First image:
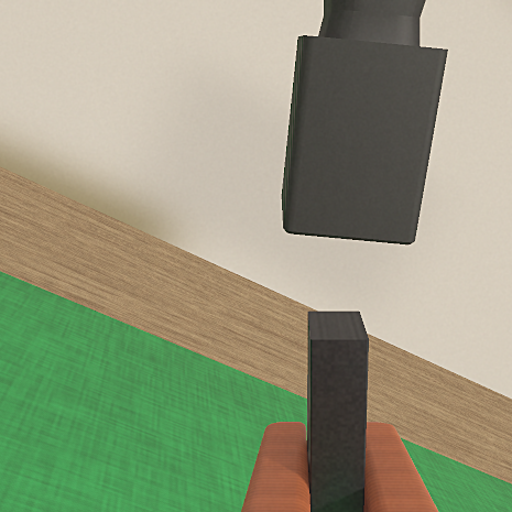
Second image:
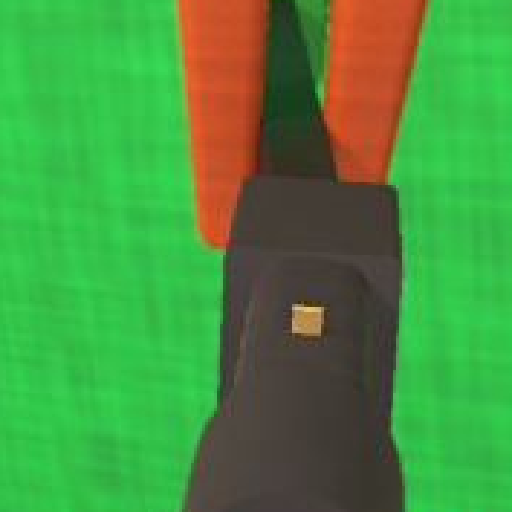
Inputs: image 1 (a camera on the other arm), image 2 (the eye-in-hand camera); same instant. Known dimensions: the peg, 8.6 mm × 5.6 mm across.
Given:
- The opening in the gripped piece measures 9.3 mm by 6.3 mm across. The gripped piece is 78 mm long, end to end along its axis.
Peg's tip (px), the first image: (336, 324)
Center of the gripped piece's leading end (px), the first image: (341, 219)
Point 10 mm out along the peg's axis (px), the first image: (337, 228)
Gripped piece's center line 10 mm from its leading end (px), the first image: (355, 111)
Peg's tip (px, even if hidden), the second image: (302, 239)
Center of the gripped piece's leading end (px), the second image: (314, 272)
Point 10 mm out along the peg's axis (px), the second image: (312, 292)
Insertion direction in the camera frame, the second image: [0.06, -0.36, 0.93]
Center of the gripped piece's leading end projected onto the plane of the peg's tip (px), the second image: (303, 213)
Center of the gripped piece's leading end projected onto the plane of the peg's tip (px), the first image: (339, 332)
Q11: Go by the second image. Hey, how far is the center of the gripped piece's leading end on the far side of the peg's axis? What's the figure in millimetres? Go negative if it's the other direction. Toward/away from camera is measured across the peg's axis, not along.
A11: -2
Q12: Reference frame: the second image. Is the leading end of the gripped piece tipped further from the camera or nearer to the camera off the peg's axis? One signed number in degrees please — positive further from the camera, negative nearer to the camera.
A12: 5
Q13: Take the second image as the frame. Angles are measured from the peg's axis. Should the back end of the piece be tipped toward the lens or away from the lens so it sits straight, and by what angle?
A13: Away from the lens, 5°
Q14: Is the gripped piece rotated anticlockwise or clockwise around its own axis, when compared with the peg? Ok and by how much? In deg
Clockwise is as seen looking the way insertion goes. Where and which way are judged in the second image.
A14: 1° anticlockwise
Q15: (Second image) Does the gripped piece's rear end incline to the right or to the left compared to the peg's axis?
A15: Left
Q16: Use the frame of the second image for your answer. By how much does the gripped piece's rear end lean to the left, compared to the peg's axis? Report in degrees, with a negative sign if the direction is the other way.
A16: 5
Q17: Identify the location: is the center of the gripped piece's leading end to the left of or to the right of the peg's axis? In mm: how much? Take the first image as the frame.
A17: 0 mm
